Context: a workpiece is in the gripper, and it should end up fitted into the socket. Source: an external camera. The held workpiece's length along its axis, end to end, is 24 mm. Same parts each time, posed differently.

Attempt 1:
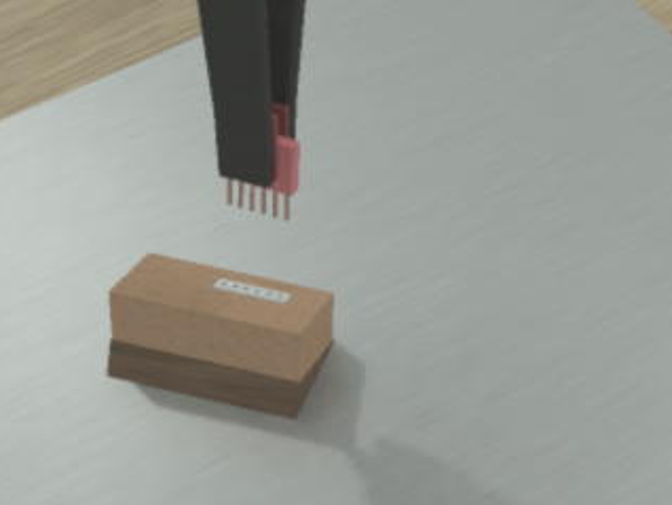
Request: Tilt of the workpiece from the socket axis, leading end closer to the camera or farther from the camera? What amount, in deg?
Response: 1 deg farther

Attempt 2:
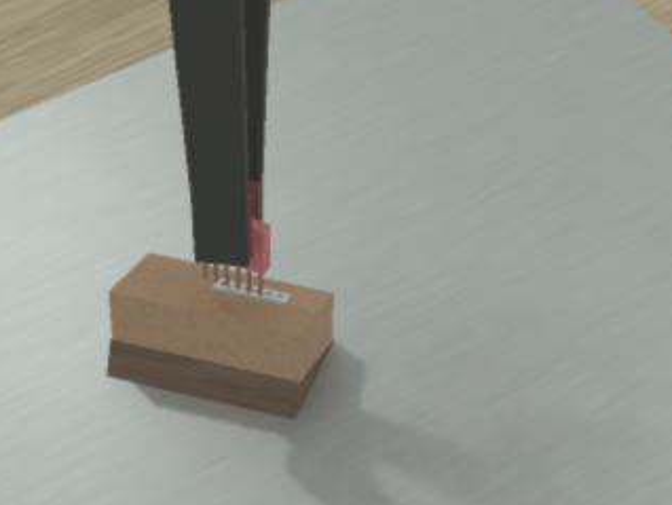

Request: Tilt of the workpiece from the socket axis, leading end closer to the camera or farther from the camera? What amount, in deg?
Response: 7 deg farther

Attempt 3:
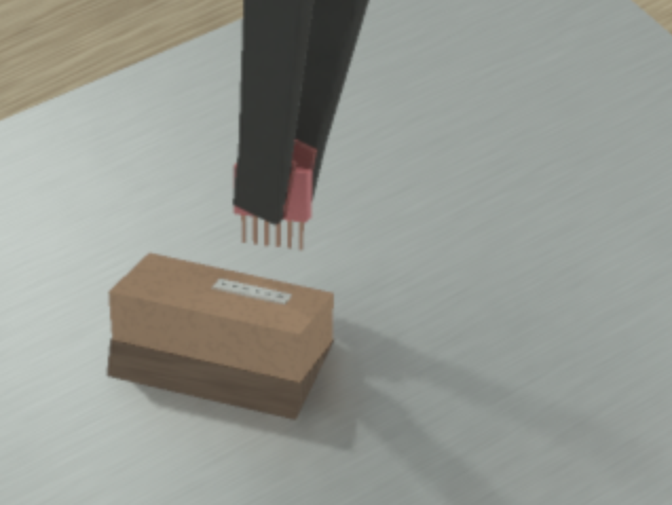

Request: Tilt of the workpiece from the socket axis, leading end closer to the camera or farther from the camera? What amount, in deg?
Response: 11 deg closer

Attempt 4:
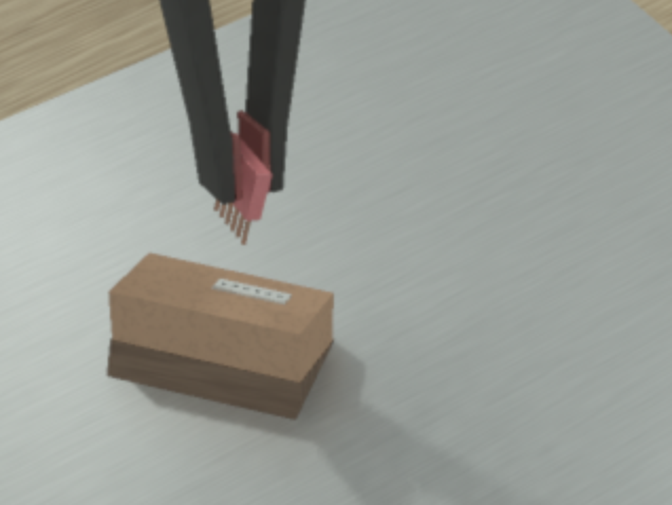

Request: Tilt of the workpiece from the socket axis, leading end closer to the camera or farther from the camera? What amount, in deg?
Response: 2 deg farther

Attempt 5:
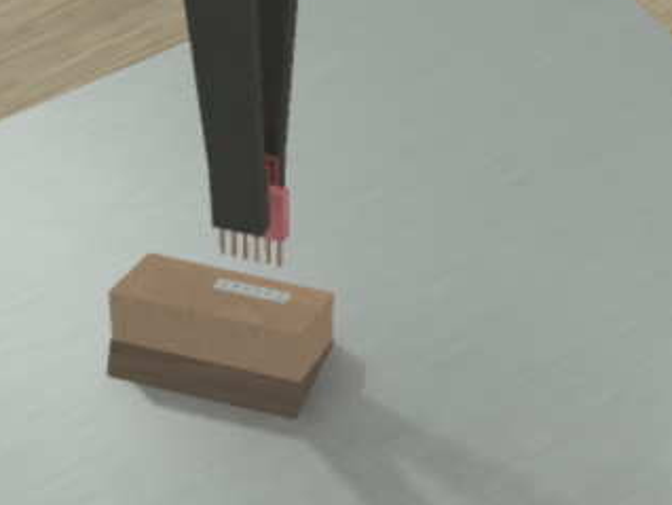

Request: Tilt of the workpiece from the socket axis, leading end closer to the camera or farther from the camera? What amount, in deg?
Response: 0 deg

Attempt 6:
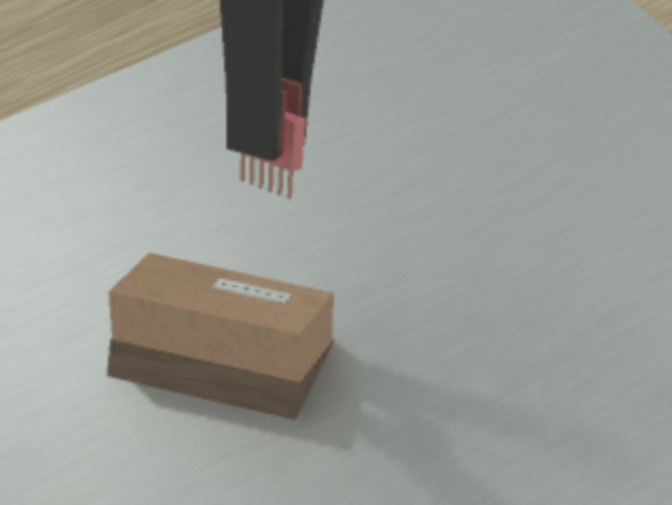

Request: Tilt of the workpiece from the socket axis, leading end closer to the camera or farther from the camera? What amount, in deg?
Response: 6 deg closer

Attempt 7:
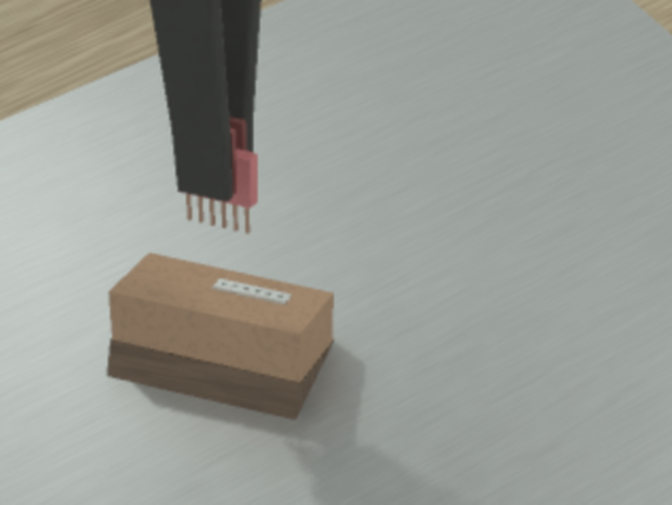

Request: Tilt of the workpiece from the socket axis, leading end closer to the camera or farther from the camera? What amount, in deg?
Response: 0 deg

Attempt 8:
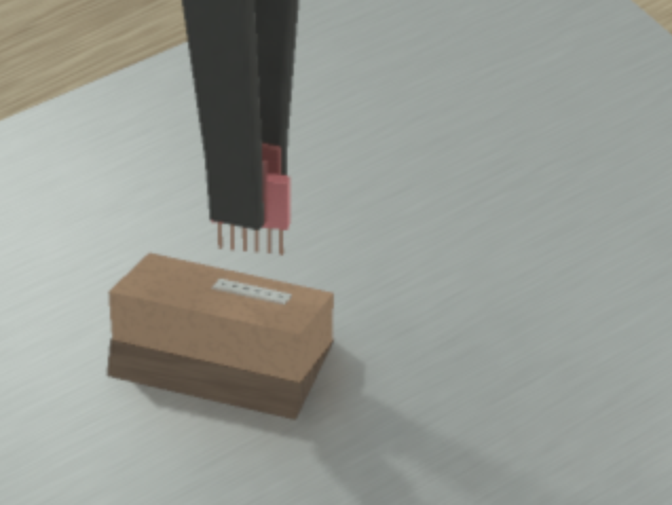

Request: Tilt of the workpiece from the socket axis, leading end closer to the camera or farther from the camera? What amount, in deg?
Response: 0 deg
